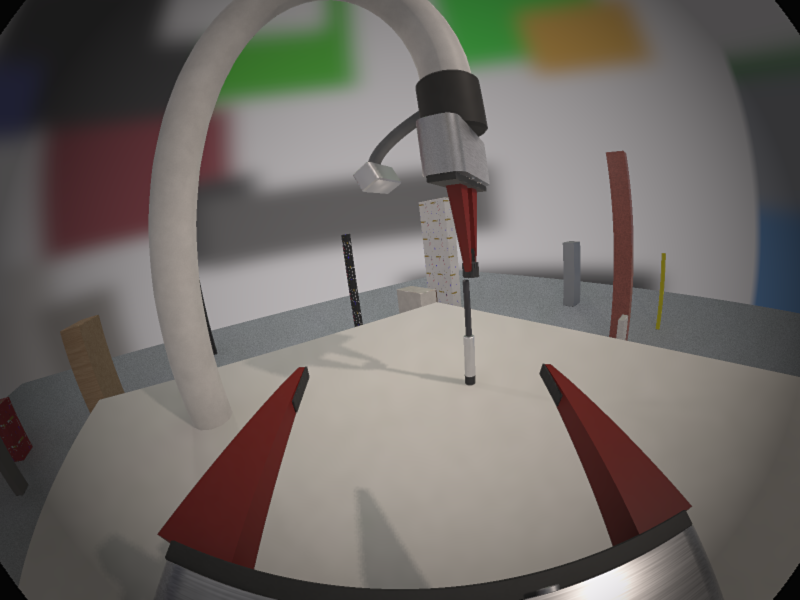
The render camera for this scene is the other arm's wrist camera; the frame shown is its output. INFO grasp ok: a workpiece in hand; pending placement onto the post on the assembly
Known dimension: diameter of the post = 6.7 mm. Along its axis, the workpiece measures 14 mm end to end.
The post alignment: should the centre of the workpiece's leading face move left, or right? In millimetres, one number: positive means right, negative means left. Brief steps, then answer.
Leading end at (471, 276), post at (465, 279)
Gap along the axis ≈ 2.4 mm
Pushed straight on, it lands at (471, 279)
Its miss has a component of 5.6 px right
Scale that way ≈ 1.0 px/mm
Offset = 5.6 / 1.0 = 5.6 mm
Final answer: -5.6

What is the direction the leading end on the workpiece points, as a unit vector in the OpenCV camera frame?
[0.11, 0.97, 0.22]

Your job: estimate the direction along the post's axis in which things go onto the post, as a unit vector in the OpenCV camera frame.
[0.11, 0.97, 0.23]

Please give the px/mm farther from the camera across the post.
0.2

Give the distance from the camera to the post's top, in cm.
29.6 cm

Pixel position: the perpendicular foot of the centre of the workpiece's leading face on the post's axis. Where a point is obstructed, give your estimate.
(465, 277)

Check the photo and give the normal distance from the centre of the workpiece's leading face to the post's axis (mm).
5.7 mm
